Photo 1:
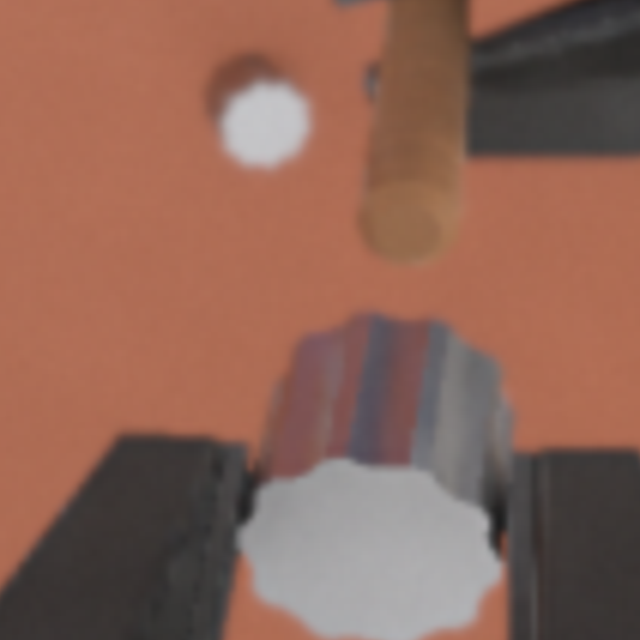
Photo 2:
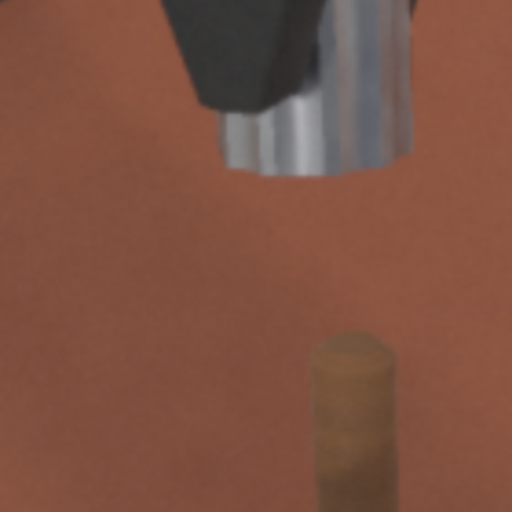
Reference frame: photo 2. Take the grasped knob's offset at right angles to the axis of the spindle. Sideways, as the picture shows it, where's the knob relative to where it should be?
Too far left
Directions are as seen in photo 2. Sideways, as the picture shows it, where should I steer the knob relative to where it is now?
Further right
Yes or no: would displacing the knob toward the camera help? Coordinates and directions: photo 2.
Yes
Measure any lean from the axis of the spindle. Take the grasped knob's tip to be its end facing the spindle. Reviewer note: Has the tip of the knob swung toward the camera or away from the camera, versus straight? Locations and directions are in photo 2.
The tip has swung 3° toward the camera.
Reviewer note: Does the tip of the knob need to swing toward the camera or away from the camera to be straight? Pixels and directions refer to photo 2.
The tip needs to swing 3° away from the camera.
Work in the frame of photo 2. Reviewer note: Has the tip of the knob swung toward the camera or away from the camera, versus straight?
The tip has swung 3° toward the camera.
